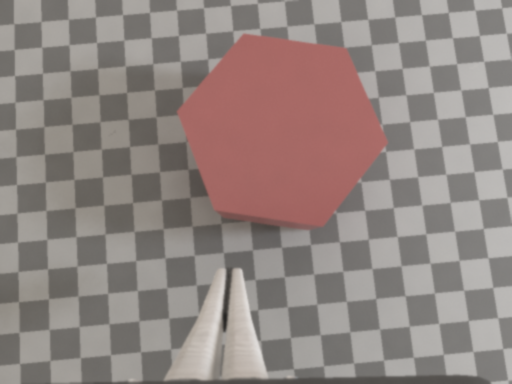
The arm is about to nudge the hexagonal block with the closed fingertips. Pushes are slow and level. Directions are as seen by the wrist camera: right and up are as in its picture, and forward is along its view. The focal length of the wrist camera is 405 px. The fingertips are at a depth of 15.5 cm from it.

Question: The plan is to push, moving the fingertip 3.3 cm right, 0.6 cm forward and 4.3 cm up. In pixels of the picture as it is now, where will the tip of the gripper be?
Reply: (312, 163)

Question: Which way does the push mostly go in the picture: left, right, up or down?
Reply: up

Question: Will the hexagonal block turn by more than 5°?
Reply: Yes
